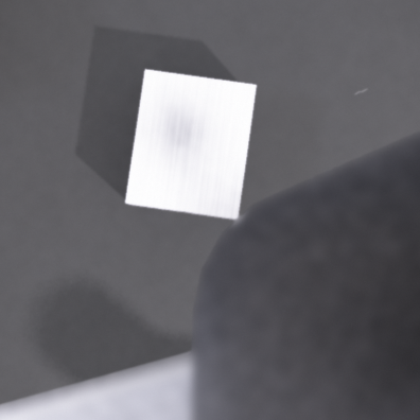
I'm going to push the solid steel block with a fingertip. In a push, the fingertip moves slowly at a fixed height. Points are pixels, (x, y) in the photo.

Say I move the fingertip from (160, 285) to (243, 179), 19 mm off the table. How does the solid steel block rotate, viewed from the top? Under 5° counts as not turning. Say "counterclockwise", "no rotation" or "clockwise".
counterclockwise
